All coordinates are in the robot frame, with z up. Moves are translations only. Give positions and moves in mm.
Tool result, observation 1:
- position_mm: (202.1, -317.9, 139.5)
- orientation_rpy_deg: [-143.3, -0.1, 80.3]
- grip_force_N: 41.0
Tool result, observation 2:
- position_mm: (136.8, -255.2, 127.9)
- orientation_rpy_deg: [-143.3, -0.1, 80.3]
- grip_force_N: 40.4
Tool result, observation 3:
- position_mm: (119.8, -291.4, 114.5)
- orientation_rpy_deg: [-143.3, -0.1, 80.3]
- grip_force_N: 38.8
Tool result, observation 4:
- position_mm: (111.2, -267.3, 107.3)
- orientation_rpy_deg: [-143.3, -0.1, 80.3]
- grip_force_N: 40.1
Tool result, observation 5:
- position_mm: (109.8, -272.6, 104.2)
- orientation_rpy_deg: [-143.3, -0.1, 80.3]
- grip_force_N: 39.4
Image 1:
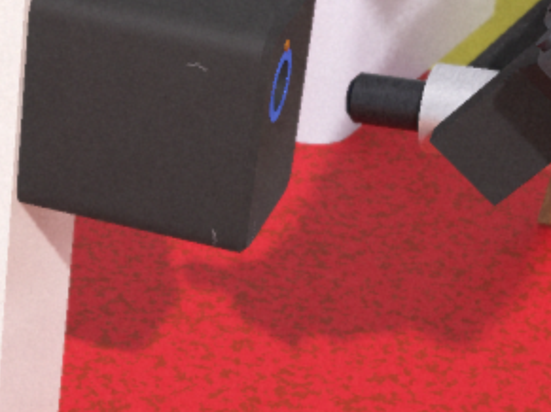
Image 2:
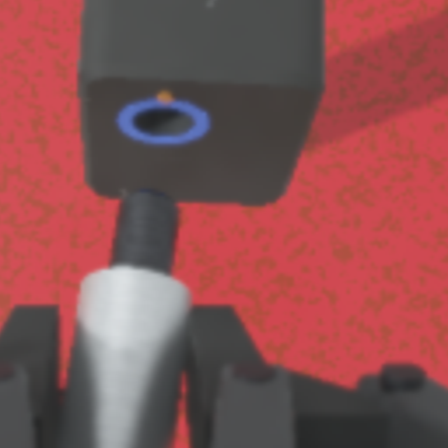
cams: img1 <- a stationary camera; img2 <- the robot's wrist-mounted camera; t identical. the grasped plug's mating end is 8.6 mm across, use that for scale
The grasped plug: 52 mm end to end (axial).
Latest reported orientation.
[-143.3, -0.1, 80.3]

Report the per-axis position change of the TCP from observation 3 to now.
(-10.0, 18.8, -10.3)
